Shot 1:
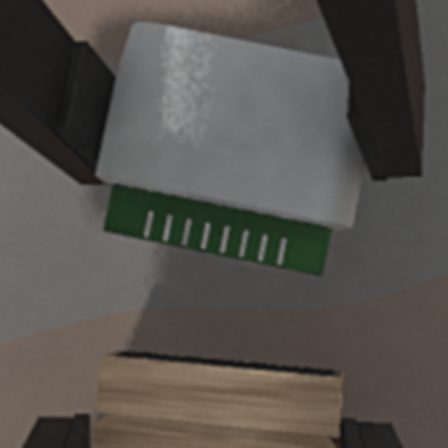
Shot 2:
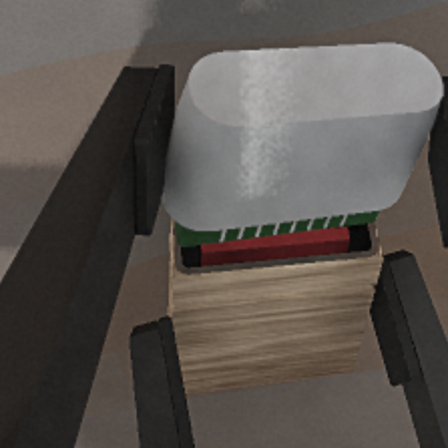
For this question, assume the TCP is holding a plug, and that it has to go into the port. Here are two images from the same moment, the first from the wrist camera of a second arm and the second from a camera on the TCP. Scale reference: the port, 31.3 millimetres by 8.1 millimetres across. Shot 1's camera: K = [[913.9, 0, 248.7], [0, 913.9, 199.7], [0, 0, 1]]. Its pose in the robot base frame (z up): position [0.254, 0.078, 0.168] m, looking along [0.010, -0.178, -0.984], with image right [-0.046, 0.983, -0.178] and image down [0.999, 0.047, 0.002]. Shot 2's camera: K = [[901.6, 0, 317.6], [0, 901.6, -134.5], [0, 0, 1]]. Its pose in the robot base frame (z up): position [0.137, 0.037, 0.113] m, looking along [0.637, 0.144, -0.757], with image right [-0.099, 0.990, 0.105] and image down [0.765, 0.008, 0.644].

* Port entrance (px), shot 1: (225, 363)
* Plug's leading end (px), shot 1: (213, 253)
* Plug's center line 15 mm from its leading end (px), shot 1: (234, 149)
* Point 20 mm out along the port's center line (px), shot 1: (236, 225)
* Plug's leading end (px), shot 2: (275, 212)
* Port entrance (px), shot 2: (276, 236)
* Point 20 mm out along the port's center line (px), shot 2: (287, 160)
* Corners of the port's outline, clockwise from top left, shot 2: (179, 222), (363, 207), (373, 250), (181, 268)
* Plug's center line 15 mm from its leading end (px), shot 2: (297, 148)
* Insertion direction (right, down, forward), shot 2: [-0.11, 0.81, 0.57]
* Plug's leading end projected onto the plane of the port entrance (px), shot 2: (267, 270)
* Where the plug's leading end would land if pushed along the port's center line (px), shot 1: (204, 366)

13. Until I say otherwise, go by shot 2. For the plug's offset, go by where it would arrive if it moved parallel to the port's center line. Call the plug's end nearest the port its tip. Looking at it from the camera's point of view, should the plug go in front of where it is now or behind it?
behind

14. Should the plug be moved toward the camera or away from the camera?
away from the camera

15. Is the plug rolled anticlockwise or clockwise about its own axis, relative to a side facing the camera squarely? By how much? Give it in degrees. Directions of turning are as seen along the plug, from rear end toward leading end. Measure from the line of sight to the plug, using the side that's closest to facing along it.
31° anticlockwise

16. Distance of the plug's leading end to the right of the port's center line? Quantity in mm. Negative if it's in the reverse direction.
-1

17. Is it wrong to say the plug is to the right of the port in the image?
Yes

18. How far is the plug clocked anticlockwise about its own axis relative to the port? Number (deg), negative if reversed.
7

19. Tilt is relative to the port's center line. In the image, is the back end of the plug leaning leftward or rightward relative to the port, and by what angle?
Rightward, 7°

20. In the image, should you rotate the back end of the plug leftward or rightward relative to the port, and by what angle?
Leftward, 7°

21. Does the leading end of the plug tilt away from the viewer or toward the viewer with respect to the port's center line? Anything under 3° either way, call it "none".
none

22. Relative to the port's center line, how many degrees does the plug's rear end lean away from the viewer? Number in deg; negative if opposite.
1

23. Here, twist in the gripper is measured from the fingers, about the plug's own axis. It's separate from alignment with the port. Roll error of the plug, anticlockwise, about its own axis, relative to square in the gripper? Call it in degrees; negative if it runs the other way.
18

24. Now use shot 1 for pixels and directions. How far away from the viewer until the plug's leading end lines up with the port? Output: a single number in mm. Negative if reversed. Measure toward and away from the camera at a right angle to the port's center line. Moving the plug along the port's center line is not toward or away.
5

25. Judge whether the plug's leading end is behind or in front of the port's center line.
In front

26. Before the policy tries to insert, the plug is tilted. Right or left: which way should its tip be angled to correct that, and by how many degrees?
Right, 7 degrees

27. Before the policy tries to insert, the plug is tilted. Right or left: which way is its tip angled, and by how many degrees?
Left, 7 degrees
